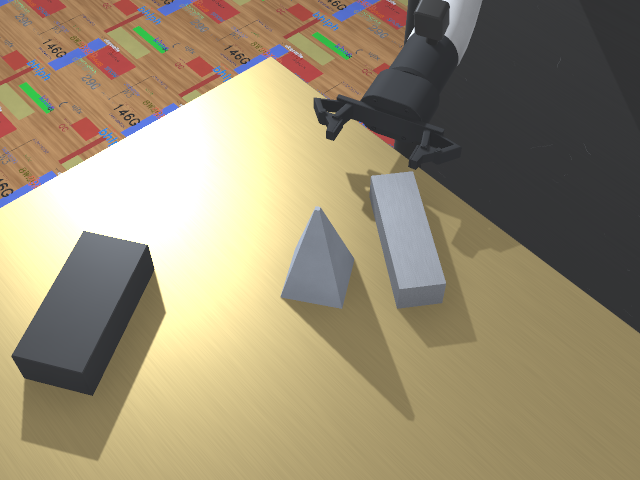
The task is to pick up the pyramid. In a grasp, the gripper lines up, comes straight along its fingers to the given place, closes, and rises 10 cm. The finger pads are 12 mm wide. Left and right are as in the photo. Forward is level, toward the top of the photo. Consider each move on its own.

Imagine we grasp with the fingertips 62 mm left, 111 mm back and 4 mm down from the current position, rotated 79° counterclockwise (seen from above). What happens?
It slips out as the fingers close.

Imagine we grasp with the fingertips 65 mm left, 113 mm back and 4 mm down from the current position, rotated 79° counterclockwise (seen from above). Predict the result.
It slips out as the fingers close.
